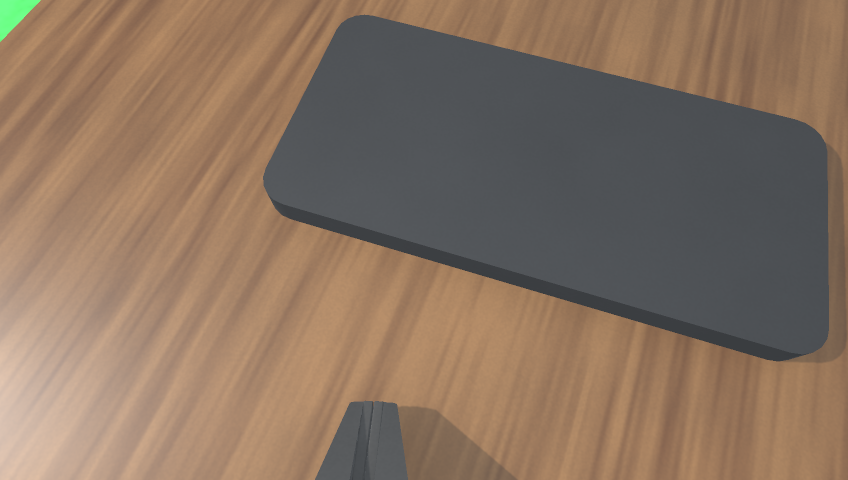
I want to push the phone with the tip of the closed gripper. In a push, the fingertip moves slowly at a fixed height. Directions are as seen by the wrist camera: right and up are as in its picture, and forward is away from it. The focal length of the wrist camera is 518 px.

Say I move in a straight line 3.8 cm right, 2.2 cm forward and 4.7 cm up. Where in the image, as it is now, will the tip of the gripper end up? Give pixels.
(521, 212)

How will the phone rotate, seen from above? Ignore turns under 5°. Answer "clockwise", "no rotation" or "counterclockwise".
no rotation

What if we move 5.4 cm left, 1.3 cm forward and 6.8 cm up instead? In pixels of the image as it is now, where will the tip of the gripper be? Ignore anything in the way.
(170, 130)
